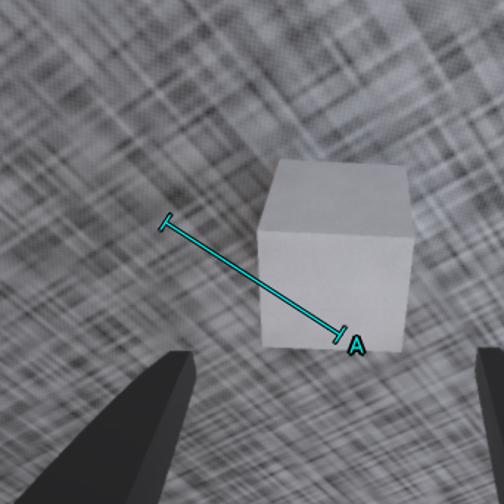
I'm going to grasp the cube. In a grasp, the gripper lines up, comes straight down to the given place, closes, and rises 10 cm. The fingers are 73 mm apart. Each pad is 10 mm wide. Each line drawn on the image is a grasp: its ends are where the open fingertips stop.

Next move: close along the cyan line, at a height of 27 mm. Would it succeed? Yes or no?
No
